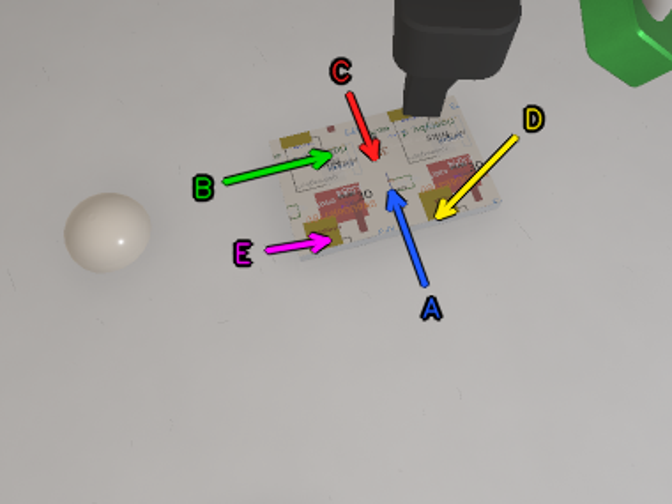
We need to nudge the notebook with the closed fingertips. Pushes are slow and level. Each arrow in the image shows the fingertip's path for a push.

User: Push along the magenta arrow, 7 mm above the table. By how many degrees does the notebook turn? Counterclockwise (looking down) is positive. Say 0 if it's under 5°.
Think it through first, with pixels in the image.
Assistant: The push goes from (268, 250) to (327, 240).
In the image, it goes mostly right.
The center of mass is at (381, 174).
The push's line passes below the center of mass.
Pushing right, below the center of mass, turns it counterclockwise.
Answer: 12
